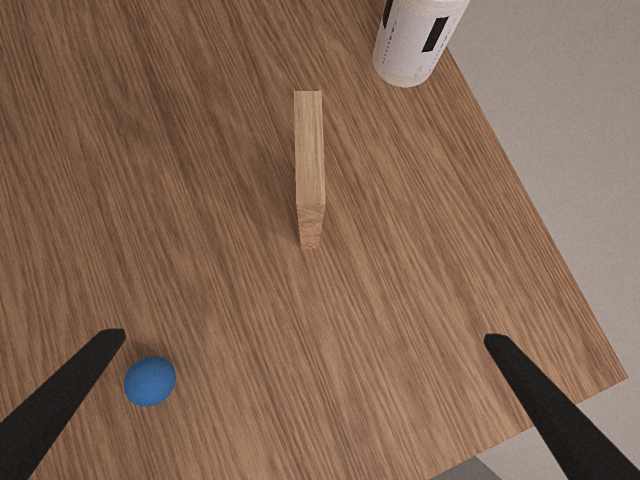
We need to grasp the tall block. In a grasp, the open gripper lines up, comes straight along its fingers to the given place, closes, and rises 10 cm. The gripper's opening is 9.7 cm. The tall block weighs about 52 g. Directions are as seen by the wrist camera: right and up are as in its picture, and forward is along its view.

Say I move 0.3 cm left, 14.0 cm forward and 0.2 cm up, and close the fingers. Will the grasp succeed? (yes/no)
no

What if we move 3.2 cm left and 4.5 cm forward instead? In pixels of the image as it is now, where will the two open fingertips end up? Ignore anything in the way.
(107, 303) and (353, 307)

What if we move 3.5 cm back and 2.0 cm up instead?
(10, 270) and (576, 280)

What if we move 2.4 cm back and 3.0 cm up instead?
(58, 213) and (538, 224)
